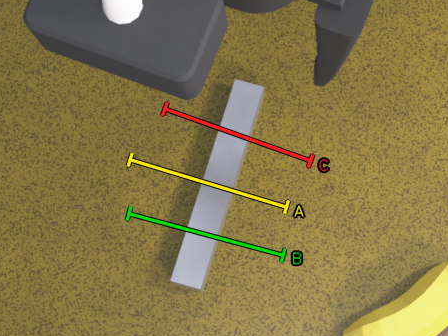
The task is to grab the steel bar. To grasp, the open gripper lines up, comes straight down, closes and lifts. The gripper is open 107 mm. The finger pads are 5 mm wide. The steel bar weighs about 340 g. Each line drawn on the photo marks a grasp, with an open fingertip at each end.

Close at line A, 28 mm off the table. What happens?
The fingers miss it, and close on air.
